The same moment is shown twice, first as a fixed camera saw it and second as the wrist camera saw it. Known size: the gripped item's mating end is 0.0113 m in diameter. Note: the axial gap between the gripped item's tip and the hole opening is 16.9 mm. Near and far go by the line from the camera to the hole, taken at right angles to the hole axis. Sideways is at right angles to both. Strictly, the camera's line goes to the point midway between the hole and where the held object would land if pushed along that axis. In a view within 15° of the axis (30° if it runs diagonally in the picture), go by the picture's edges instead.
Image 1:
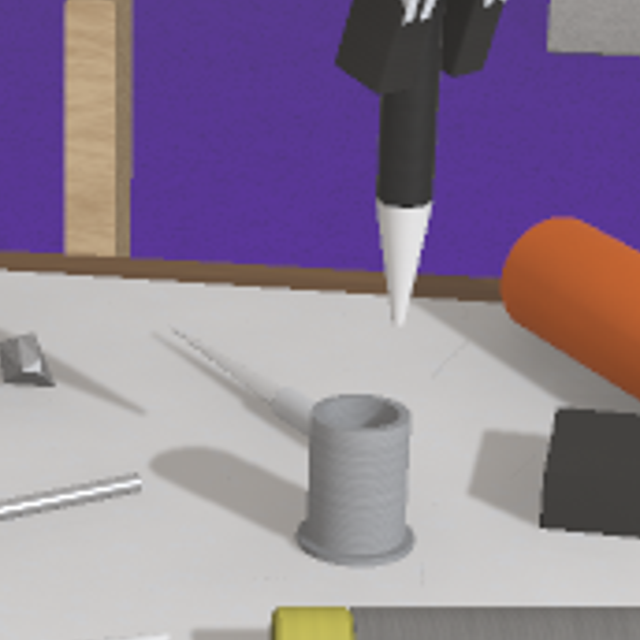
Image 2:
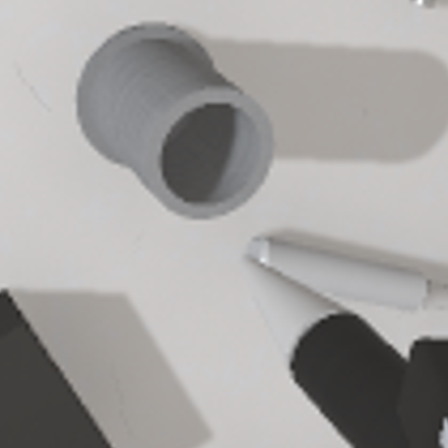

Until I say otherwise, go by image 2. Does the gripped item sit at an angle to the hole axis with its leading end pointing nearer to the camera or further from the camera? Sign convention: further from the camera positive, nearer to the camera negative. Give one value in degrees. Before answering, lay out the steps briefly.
If it were straight, the gripped item would be seen about 34° from end-on
It's seen about 35° from end-on
Its back end leans 35 - 34 = 1° further from the camera, so its leading end points nearer to the camera
Answer: -1
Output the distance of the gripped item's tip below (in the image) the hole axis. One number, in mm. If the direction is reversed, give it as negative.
7.5
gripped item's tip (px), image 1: [397, 324]
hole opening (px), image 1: [361, 412]
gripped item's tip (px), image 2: [245, 262]
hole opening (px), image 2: [211, 154]
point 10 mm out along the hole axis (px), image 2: [237, 178]
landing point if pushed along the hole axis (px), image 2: [201, 216]
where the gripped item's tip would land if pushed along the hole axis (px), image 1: [393, 401]
